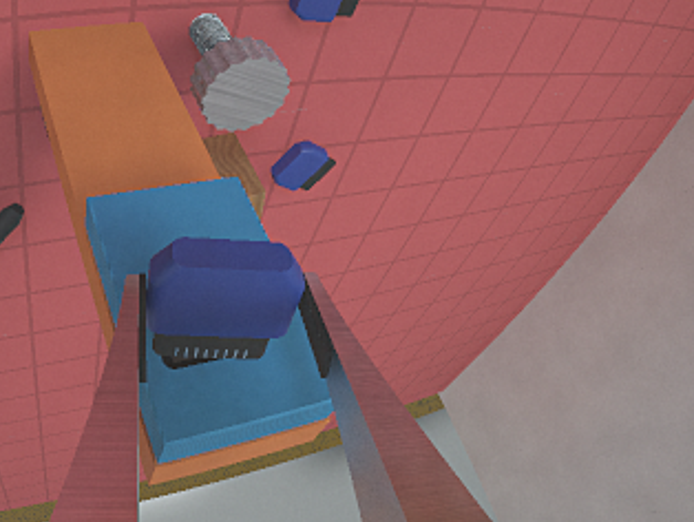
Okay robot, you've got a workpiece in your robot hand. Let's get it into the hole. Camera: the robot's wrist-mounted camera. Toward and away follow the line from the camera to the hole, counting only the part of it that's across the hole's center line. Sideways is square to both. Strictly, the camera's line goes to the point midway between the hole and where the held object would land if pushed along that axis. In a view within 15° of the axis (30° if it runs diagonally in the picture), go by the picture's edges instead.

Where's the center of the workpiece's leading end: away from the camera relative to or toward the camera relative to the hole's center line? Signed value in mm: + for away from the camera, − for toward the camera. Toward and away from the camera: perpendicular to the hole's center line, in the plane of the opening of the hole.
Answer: -4
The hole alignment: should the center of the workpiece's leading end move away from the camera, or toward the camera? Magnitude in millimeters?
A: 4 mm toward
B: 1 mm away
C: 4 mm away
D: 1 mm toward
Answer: C
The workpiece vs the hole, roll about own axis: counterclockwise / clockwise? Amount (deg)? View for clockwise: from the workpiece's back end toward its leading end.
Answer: 17° clockwise
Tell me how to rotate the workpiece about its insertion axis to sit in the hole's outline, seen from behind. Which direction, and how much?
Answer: Counterclockwise, 17 degrees
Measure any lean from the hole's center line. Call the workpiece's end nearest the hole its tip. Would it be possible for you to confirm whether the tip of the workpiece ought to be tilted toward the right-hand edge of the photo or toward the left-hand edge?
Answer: It ought to be tilted toward the left-hand edge.
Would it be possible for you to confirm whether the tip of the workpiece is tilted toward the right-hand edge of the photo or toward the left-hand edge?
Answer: It is tilted toward the right-hand edge.
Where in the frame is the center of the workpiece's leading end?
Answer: x=208, y=348
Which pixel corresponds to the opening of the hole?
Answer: x=214, y=349
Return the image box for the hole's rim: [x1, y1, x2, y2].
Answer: [159, 328, 267, 371]
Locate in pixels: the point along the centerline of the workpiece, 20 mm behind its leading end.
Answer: x=222, y=295
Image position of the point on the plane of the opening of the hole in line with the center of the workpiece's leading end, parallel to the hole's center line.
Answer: x=203, y=361
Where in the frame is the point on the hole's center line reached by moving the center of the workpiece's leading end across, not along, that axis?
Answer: x=219, y=335
